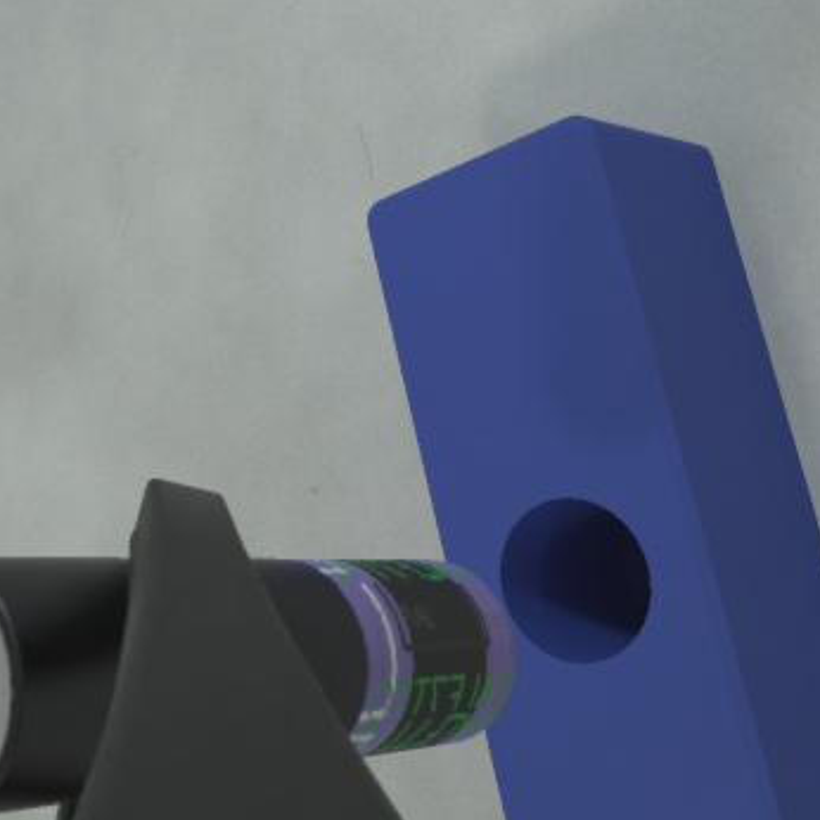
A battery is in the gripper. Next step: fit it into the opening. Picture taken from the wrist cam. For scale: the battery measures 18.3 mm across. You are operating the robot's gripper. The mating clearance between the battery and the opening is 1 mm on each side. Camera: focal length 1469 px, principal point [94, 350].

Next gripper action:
Tilt the battery's rear end 4° down in the image and 3° away from the camera, pivoting on its leading end. Move the battery 4.7 mm up in the image and 6.0 mm away from the camera. Then slide it straight in.
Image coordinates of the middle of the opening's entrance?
[572, 580]
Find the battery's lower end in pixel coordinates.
[435, 651]
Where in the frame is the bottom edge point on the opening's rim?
[594, 662]
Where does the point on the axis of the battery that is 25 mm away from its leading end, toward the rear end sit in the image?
[283, 661]
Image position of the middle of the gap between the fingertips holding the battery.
[137, 654]
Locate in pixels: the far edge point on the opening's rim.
[502, 594]
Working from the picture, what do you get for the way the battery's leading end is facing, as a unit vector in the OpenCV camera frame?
[0.71, 0.10, 0.70]
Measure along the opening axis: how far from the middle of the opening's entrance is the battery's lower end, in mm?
39.7 mm
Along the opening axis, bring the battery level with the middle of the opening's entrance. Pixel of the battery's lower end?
[626, 610]
